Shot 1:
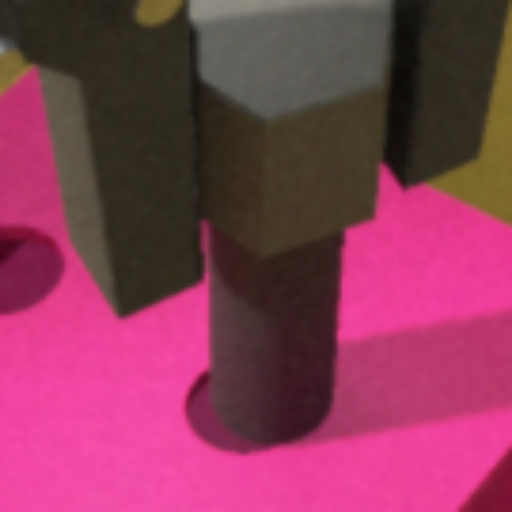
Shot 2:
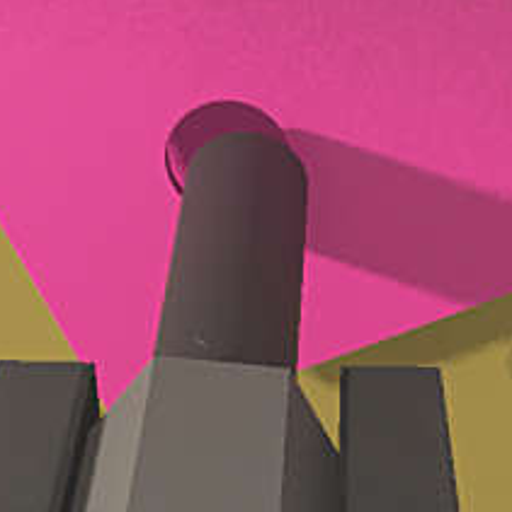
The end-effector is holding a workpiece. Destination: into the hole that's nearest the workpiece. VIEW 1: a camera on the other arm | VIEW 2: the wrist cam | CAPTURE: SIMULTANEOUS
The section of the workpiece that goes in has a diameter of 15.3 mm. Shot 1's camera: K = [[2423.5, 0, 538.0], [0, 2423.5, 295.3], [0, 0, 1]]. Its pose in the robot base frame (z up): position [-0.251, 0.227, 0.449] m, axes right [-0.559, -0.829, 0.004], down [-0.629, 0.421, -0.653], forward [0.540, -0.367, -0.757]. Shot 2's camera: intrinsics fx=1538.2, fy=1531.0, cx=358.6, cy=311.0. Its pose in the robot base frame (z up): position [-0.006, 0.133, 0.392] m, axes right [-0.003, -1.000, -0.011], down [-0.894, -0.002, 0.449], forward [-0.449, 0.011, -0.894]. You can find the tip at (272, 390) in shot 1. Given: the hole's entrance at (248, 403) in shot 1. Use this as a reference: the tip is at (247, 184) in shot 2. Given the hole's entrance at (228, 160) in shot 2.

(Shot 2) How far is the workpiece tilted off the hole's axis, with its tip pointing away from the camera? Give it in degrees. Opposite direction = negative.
-10
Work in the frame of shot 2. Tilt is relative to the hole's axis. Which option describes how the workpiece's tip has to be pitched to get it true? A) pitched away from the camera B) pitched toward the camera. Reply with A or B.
A
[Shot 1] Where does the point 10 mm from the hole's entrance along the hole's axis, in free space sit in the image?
(241, 352)
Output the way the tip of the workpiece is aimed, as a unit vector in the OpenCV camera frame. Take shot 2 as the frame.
[0.01, -0.60, 0.80]
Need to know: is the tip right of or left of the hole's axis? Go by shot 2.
right
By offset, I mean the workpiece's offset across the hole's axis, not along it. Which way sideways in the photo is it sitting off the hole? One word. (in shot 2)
right
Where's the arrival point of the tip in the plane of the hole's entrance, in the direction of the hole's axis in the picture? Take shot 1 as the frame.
(274, 405)
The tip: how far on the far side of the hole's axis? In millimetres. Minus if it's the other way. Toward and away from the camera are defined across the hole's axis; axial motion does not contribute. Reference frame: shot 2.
1.4
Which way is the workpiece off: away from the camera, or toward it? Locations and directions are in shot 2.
away
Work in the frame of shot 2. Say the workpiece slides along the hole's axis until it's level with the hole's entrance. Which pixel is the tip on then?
(249, 176)
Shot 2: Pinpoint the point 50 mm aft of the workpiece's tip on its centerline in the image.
(214, 452)
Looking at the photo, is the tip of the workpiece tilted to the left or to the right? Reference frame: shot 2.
To the left.
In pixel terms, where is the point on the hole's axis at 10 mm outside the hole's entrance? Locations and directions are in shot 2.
(221, 190)
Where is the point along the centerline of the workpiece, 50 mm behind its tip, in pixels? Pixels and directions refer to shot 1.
(278, 155)
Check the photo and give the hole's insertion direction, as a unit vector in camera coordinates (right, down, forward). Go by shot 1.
[0.00, 0.65, 0.76]
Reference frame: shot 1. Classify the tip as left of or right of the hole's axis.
right
